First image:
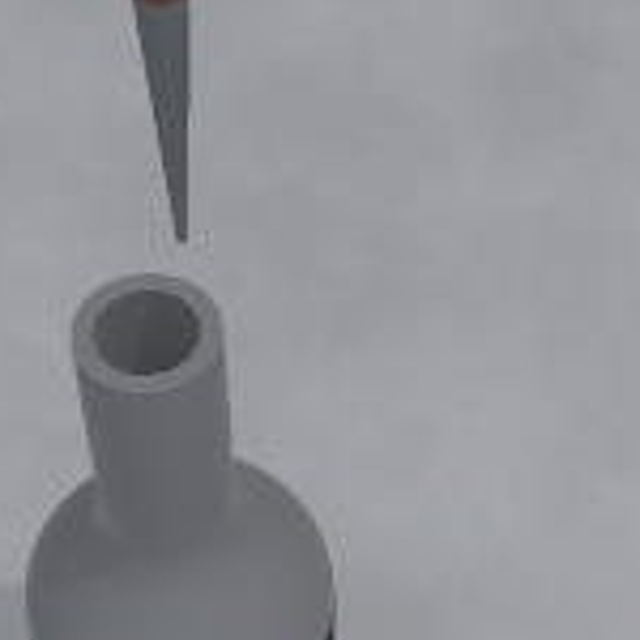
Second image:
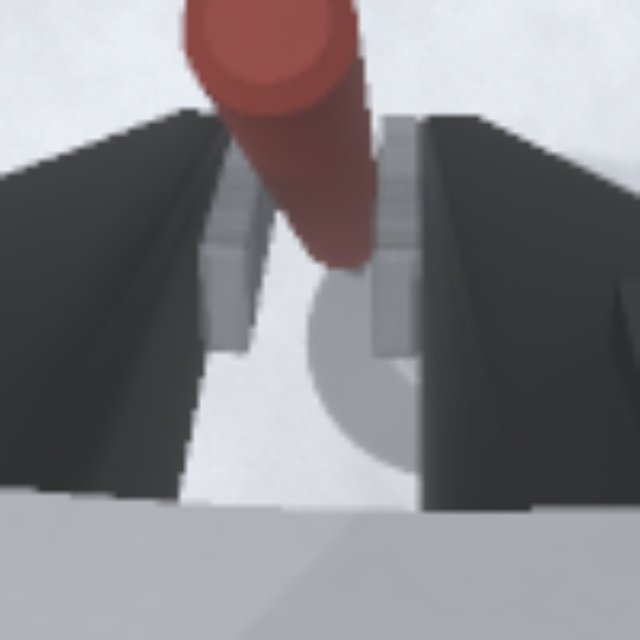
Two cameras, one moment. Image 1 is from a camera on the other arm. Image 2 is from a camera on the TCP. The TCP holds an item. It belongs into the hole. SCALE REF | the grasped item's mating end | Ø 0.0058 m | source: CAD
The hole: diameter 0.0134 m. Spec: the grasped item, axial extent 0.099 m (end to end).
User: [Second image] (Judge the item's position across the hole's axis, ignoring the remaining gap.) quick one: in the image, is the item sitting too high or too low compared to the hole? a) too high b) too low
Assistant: a

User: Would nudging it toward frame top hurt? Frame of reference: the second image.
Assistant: Yes

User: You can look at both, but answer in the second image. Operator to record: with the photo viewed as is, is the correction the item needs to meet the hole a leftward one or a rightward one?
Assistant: Rightward

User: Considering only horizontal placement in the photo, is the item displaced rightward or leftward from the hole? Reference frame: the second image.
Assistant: It's displaced leftward.

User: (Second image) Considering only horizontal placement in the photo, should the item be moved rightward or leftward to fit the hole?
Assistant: It should be moved rightward.
